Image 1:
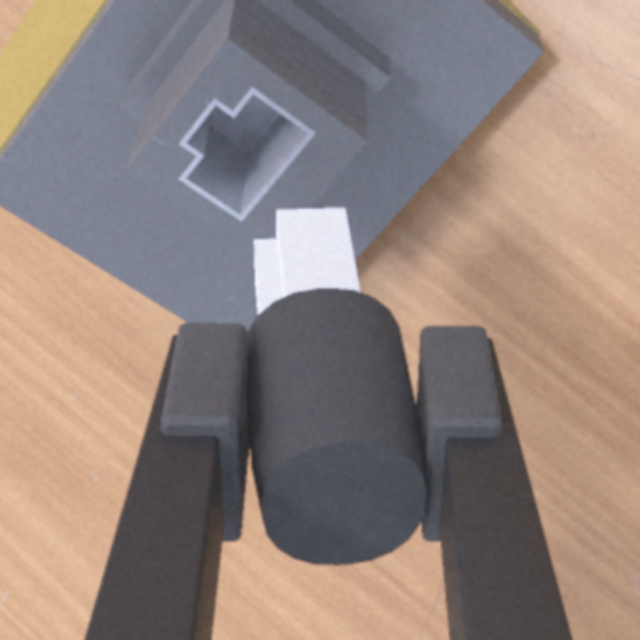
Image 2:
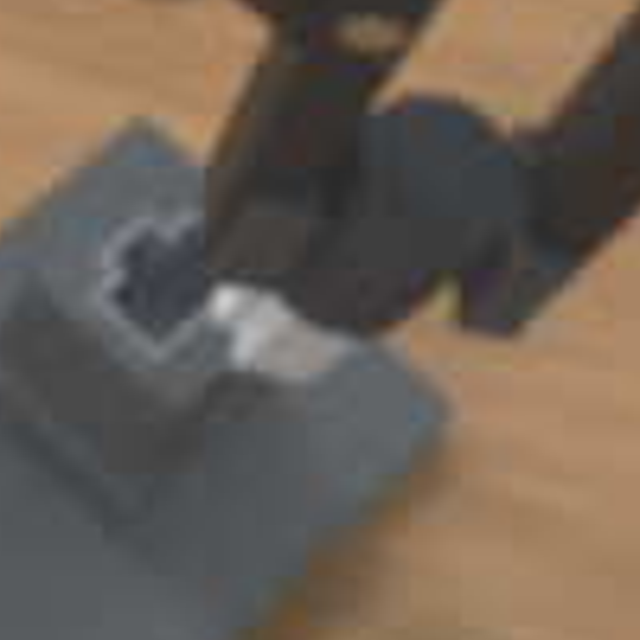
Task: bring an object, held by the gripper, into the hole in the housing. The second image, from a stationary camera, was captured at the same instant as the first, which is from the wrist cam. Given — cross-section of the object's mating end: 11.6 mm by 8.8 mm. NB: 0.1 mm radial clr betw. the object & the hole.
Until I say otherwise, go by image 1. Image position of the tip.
(310, 257)
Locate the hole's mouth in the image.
(246, 156)
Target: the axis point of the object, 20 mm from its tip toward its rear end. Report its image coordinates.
(328, 386)
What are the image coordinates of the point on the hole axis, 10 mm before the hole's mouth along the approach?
(240, 201)
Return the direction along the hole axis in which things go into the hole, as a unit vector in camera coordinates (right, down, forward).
[-0.05, -0.58, 0.81]
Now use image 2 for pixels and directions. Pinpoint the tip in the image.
(276, 312)
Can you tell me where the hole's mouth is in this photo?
(174, 283)
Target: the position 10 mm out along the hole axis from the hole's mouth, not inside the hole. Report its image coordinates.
(205, 235)
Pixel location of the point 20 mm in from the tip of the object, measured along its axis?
(366, 235)
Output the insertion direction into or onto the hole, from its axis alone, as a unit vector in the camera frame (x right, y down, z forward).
[-0.47, 0.46, 0.76]
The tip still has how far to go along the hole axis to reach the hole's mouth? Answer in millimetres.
10 mm
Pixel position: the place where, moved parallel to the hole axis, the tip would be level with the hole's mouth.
(243, 358)
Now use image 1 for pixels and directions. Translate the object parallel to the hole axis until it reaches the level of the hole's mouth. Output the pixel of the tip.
(312, 209)
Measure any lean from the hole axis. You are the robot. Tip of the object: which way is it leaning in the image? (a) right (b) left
b
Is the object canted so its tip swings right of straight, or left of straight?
Left
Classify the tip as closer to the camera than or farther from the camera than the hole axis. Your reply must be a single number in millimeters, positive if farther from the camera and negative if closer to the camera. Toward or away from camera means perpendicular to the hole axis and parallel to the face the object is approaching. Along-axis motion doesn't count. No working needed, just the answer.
5
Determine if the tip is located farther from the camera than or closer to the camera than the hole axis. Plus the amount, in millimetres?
5 mm farther
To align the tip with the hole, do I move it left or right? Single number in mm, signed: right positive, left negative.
-7
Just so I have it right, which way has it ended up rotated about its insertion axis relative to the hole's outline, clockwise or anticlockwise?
Anticlockwise
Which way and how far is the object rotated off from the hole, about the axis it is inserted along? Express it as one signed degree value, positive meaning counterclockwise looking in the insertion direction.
+37.3°
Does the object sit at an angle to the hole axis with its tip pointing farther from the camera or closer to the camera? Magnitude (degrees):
4.0 degrees closer
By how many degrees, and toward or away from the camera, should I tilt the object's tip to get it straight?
4.0 degrees, away from the camera.
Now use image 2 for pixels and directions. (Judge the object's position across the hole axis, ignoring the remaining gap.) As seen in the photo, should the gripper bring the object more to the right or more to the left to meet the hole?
It should bring it more to the left.
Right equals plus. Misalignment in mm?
7 mm
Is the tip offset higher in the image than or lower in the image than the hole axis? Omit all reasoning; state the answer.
lower
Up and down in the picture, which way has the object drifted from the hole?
Down
